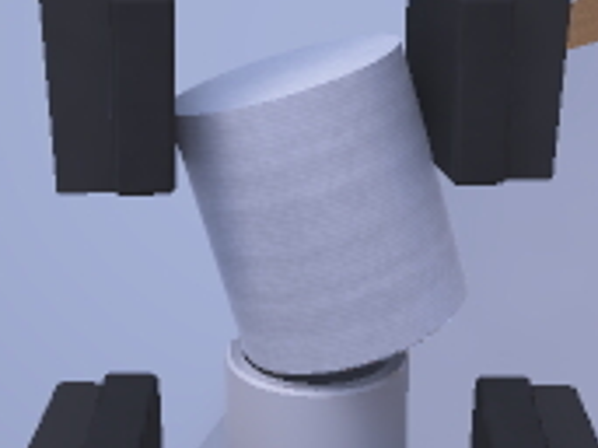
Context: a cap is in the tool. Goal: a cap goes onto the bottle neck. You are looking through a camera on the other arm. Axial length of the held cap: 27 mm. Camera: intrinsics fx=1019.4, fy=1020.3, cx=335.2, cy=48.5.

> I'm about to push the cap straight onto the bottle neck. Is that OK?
No. Swing the cap's tail end 17° right, pivoting on its leading end. Move the cap 3.9 mm left and 0.7 mm toward the camera. Then slide it straight on.
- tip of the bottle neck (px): [317, 349]
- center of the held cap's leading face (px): [355, 312]
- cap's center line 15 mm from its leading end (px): [315, 179]
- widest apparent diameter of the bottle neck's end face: 183 px
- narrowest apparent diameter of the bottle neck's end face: 80 px
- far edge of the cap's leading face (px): [353, 268]
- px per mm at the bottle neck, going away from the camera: 4.2
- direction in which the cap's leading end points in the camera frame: [0.28, 0.95, 0.16]
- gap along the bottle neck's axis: 3.7 mm
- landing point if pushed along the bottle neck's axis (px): [355, 346]
